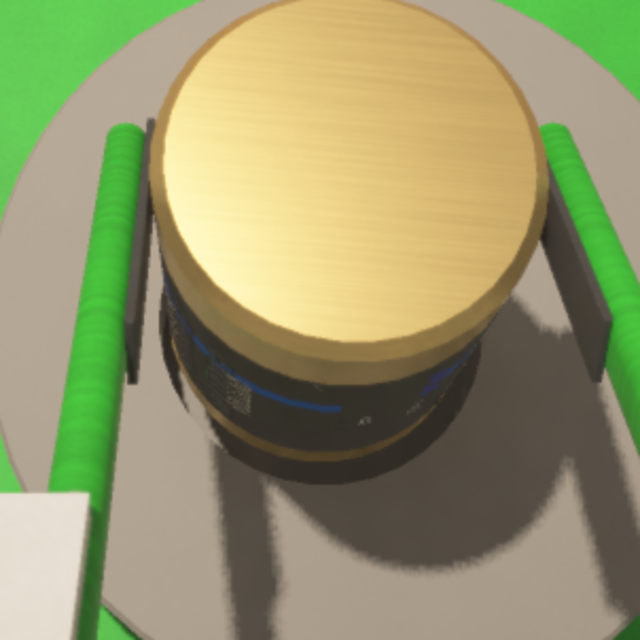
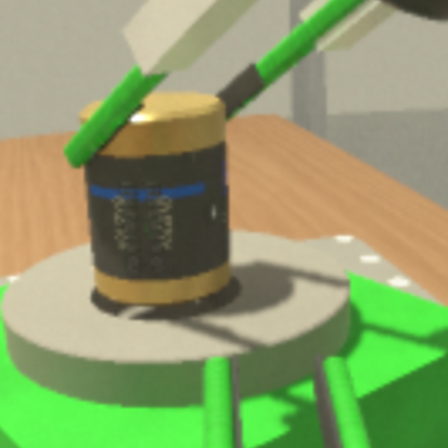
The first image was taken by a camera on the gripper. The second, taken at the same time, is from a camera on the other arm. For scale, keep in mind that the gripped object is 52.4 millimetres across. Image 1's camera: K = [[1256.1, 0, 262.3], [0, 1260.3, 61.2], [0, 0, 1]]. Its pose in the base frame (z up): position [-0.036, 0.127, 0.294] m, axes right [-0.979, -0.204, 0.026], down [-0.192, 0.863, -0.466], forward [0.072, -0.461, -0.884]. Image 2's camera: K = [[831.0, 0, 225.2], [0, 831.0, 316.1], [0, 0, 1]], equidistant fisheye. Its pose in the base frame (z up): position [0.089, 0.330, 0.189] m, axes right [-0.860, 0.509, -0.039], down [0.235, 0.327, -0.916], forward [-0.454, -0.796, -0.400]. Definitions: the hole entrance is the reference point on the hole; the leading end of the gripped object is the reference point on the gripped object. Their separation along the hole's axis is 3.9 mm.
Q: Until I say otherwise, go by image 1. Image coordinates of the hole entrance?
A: [321, 315]
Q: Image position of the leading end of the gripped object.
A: [316, 312]
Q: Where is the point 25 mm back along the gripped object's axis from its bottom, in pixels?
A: [326, 266]
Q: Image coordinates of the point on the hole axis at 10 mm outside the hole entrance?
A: [325, 299]
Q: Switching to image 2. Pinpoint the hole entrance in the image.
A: [165, 290]
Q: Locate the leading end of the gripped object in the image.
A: [163, 281]
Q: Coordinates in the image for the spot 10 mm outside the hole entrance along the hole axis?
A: [164, 265]
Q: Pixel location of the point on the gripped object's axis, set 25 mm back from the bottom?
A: [159, 219]
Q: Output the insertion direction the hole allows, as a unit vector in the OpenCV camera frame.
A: [0.04, 0.92, 0.40]
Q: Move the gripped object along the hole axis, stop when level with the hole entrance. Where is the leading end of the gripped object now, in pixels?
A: [164, 291]
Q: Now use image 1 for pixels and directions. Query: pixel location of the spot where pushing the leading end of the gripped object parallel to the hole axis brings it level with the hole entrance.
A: [315, 318]
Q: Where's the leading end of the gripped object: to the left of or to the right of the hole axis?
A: left
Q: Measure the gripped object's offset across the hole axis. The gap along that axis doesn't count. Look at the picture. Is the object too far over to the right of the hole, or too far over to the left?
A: left
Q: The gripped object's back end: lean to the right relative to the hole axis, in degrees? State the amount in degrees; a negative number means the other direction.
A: 0
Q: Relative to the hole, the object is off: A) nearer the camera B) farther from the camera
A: A
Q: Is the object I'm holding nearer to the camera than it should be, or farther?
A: It's nearer than it should be.
